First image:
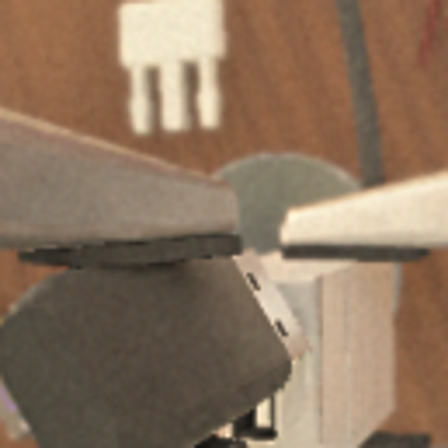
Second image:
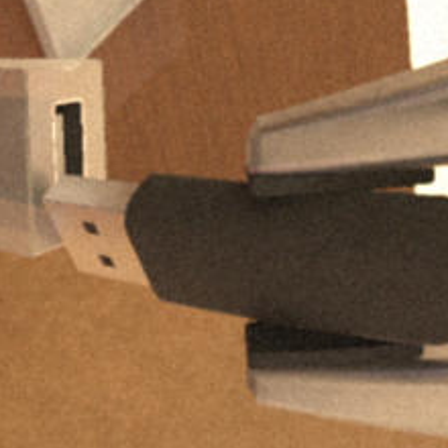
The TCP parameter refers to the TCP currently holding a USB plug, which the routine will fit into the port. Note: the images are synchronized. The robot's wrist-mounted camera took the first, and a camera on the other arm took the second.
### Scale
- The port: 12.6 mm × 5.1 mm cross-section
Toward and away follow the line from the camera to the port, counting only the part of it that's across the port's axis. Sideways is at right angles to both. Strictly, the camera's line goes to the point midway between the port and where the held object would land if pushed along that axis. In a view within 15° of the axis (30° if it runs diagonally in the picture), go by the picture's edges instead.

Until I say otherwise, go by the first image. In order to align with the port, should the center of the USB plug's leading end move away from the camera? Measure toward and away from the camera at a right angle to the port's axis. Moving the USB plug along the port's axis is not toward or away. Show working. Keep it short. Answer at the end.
The first image: tip at [265, 309], port at [251, 380]
The second image: tip at [69, 223], port at [70, 155]
Let g be the gap along the axis, d the offset away from the first image's camera, and s the offset downward in the first image
s ≈ -5.9 mm
In the first image it looks -4.8 mm out along the axis: 0.35 g + 0.94 d + 0.06 s = -4.8
In the second image it looks 0.9 mm out along the axis: 0.77 g + 0.49 d - 0.4 s = 0.9
Solving: g = 1.5 mm, d = -5.3 mm
Answer: yes

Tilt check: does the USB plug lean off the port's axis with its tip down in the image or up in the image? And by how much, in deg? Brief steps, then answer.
Tip at [265, 309]
30 mm back along its center line: [155, 353]
If it were straight, that would be at [155, 353]
The difference has a component of 0.3 px up in the image
At about 12.65 px/mm, that's 0.3 / 12.65 = 0.0 mm
Its back end leans asin(0.0 / 30) = 0° that way
Answer: 0°

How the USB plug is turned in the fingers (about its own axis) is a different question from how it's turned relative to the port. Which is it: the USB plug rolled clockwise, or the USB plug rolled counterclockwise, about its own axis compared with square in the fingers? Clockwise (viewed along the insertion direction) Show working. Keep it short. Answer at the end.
Across its tip, its midline runs from [236, 258] to [295, 360]
Square in the fingers, that would run from [264, 250] to [267, 367]
So it's rolled about 31° counterclockwise
Answer: counterclockwise

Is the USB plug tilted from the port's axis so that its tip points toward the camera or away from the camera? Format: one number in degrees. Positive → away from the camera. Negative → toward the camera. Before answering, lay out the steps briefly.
Tip at [265, 309]
30 mm back along its center line: [155, 353]
If it were straight, that would be at [155, 353]
The difference has a component of 0.7 px away from the camera
At about 11.4 px/mm, that's 0.7 / 11.4 = 0.1 mm
Its back end leans asin(0.1 / 30) = 0° that way
Answer: 0

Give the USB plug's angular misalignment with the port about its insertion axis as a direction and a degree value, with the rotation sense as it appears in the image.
anticlockwise 31 deg
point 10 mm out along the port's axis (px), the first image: [220, 398]
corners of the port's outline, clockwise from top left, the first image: [226, 320], [273, 321], [277, 441], [230, 439]
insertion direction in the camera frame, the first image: [0.18, 0.04, 0.98]
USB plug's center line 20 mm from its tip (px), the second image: [223, 248]
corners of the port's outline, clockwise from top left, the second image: [53, 104], [81, 99], [85, 202], [57, 211]
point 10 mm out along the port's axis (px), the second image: [140, 162]
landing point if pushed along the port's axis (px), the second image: [60, 221]
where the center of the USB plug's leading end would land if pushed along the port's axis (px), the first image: [269, 308]
